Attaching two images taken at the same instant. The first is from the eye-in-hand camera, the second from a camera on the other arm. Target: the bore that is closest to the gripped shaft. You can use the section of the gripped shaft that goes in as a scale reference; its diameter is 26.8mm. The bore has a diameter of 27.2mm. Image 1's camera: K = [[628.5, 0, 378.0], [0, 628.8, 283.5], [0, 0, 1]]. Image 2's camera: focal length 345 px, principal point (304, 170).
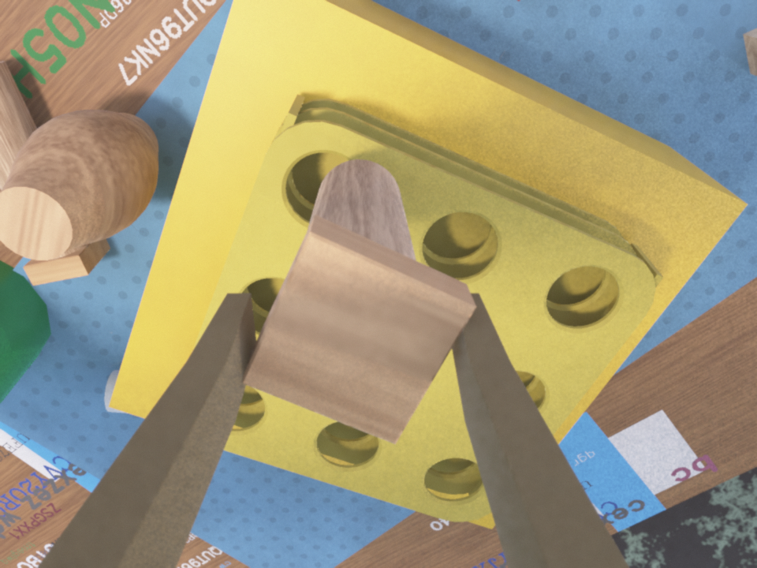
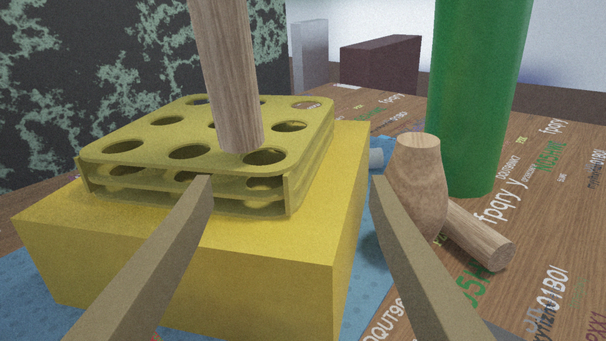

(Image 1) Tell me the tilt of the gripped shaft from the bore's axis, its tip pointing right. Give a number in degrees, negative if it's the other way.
0
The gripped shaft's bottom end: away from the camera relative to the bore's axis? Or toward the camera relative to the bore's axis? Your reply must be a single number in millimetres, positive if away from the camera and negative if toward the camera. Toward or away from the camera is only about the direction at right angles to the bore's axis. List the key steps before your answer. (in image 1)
Image 1: tip at (359, 200), bore at (325, 192)
Image 2: tip at (242, 141), bore at (264, 154)
Let g be the gap along the axis, d the offset away from image 1's camera, and s the offset to the right in image 1
s ≈ 11.6 mm
In image 1 it looks 0.3 mm out along the axis: 0.37 g + 0.93 d - 0.07 s = 0.3
In image 2 it looks 9.2 mm out along the axis: 0.91 g + 0.41 d + 0.06 s = 9.2
Solving: g = 10.7 mm, d = -3.1 mm
Answer: -3.1
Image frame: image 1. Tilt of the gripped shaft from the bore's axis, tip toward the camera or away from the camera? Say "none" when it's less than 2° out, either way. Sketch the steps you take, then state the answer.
If it were straight, the gripped shaft would be seen about 22° from end-on
It's seen about 14° from end-on
Its tail end leans 22 - 14 = 8° toward the camera, so its tip points away from the camera
Answer: away
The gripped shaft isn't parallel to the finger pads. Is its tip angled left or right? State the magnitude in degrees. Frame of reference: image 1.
left, 1°
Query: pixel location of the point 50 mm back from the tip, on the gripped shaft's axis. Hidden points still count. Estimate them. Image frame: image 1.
(358, 249)
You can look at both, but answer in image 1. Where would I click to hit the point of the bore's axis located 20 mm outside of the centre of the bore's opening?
(320, 215)
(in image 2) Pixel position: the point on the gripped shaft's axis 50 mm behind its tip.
(226, 56)
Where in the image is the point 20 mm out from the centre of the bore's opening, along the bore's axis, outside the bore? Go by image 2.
(260, 123)
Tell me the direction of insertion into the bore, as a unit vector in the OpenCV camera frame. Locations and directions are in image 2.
[0.05, 0.88, 0.47]
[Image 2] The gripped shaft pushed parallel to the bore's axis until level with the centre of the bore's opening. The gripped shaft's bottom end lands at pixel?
(244, 157)
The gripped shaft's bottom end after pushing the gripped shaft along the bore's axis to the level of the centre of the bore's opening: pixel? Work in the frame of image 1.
(360, 189)
